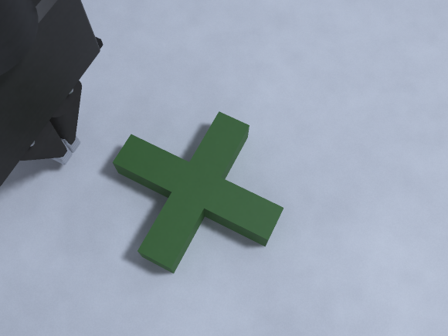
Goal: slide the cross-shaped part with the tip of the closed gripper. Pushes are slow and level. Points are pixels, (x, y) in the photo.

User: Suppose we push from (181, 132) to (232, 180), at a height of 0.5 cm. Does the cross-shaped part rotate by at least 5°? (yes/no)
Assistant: yes
